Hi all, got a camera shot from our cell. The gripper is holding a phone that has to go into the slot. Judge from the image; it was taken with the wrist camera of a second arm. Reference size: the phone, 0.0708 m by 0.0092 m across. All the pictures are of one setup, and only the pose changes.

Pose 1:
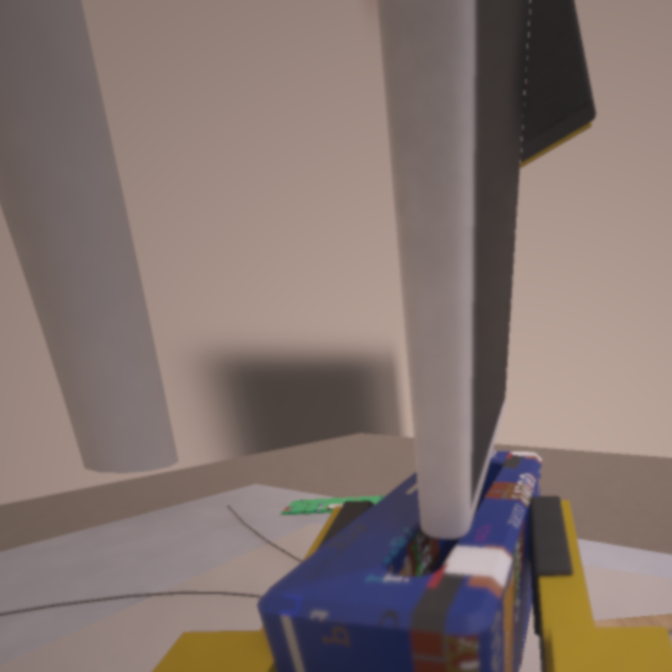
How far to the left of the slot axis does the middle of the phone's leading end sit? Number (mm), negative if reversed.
-3

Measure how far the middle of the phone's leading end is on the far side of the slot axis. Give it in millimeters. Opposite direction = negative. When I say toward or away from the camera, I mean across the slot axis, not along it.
9

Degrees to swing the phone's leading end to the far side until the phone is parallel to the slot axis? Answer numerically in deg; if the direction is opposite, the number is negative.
-13

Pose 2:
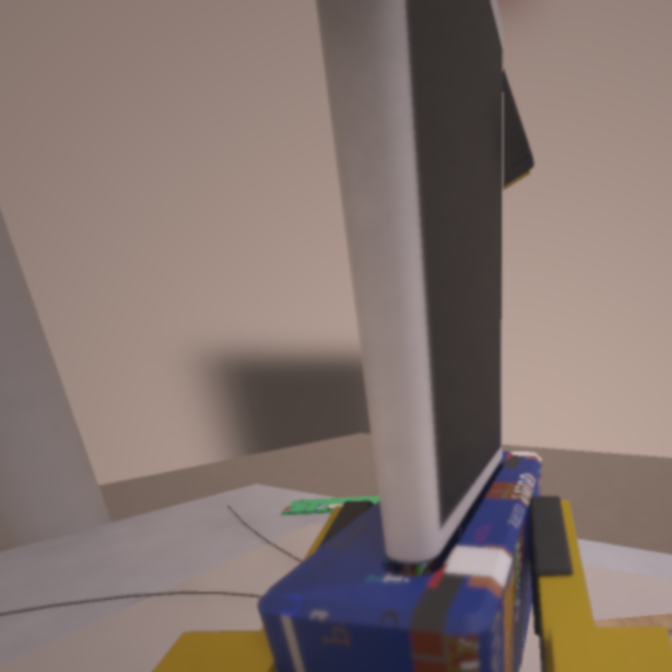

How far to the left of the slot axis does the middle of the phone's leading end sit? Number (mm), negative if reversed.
0

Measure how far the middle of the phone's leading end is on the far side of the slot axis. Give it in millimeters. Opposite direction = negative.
0

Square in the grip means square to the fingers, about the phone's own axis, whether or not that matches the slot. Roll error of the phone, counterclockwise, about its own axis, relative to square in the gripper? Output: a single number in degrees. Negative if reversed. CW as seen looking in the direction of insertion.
0

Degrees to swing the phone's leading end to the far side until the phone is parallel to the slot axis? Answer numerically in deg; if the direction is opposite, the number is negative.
0

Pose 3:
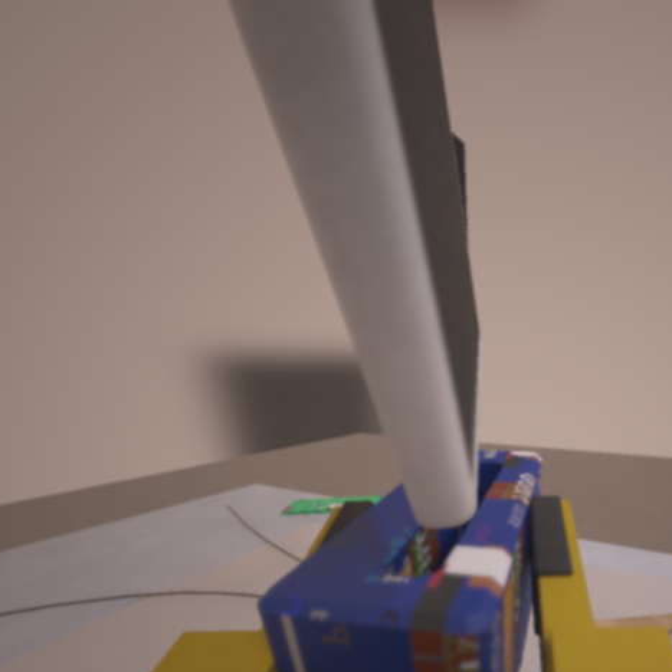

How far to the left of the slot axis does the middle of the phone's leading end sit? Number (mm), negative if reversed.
0

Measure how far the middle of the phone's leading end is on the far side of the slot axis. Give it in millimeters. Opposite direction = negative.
-6

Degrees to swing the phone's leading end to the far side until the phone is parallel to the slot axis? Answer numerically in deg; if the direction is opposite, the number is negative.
-20

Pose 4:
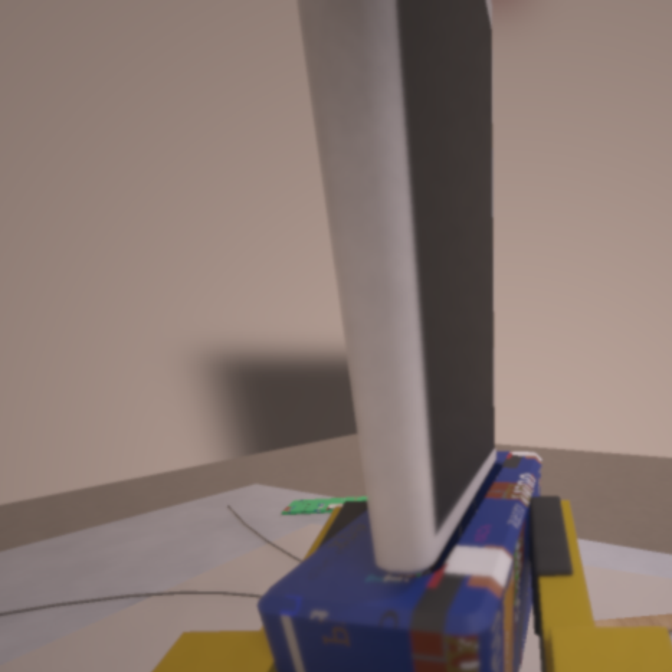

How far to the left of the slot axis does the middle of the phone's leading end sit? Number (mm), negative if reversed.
2

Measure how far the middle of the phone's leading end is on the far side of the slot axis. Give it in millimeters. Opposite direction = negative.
-6

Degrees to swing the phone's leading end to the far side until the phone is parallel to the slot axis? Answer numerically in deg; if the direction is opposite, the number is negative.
1

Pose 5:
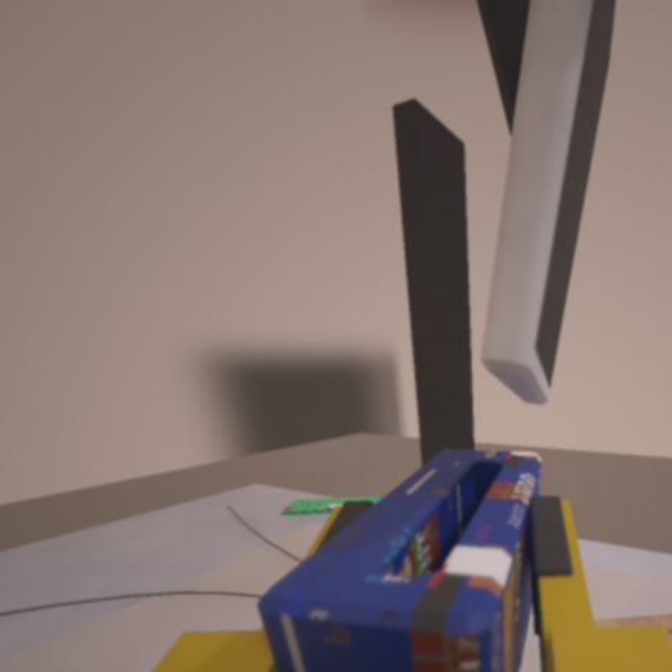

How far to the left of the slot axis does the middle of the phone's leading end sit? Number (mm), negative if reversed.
-16

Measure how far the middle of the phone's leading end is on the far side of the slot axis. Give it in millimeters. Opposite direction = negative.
15

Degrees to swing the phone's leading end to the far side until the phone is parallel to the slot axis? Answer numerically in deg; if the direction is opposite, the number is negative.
11

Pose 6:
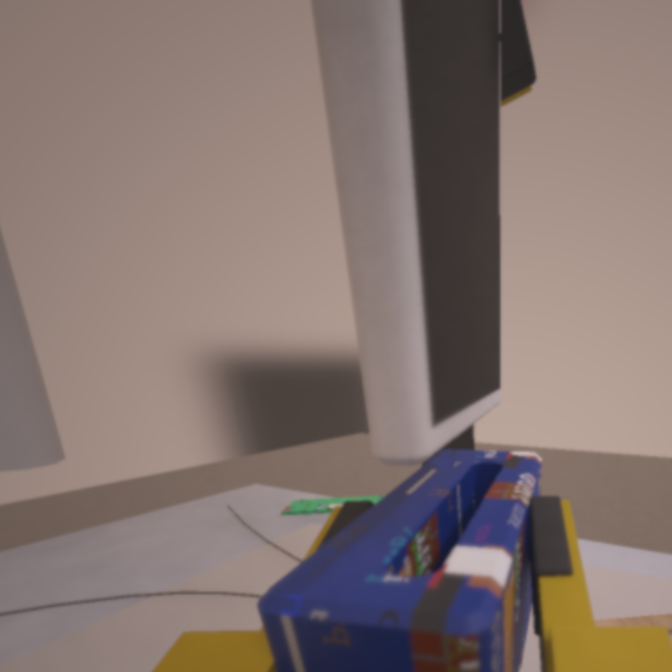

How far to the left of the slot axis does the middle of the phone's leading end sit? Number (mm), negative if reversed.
0

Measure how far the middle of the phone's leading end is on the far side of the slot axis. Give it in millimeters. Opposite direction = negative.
0

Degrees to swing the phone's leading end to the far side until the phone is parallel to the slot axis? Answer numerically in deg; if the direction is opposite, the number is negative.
0

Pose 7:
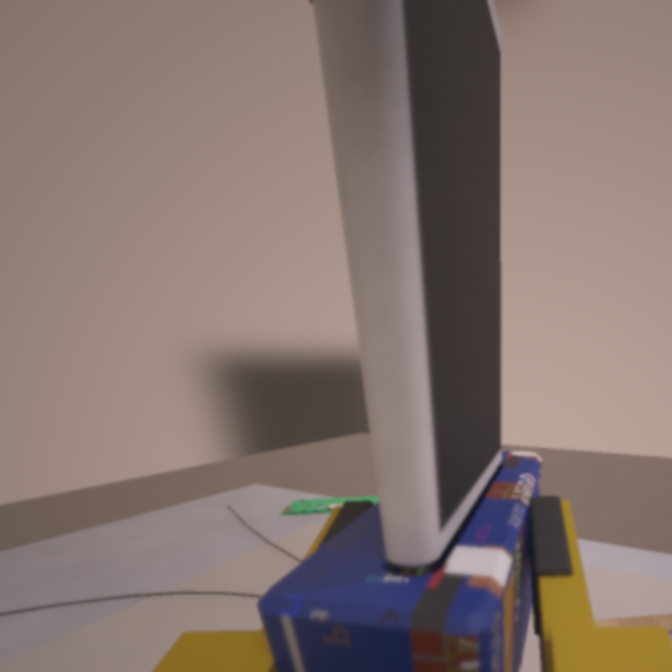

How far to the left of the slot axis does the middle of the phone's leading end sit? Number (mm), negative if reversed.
0

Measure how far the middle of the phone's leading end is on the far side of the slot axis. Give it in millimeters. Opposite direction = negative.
0

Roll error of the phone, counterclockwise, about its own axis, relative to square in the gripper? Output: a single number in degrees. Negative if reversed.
-19

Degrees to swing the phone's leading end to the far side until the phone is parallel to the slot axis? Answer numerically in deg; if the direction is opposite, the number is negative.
0

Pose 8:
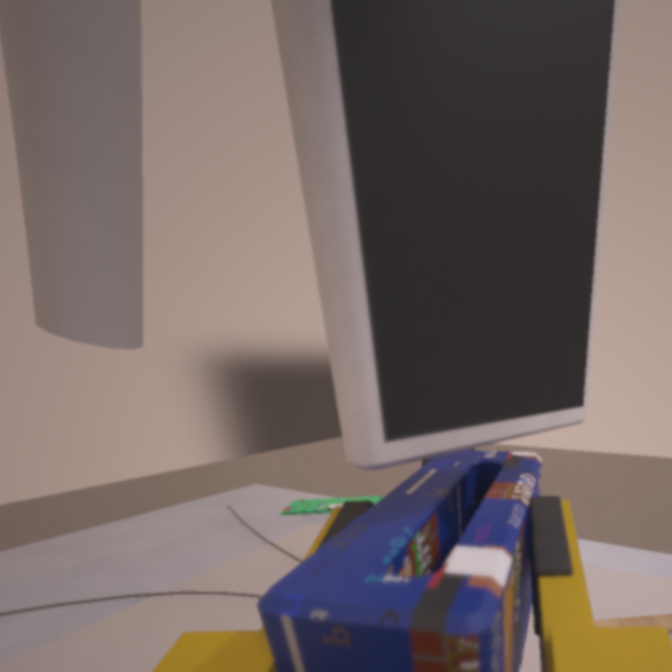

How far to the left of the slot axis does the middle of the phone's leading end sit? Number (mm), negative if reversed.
-8

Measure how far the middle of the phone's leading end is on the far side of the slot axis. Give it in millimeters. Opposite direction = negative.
3

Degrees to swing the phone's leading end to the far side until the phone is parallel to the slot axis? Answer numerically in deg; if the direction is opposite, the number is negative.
0
